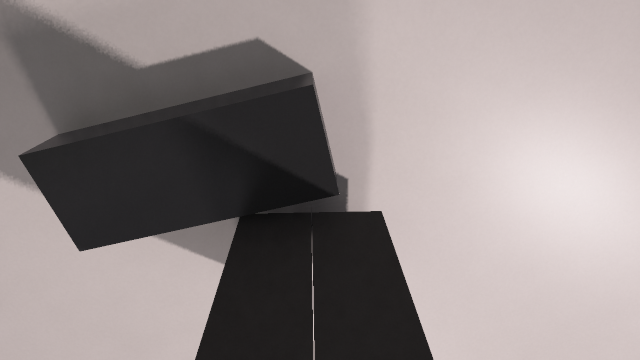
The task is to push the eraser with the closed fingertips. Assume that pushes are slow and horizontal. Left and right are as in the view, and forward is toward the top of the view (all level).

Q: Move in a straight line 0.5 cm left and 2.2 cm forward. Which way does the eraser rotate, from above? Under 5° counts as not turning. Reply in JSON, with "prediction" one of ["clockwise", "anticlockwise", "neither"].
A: {"prediction": "anticlockwise"}
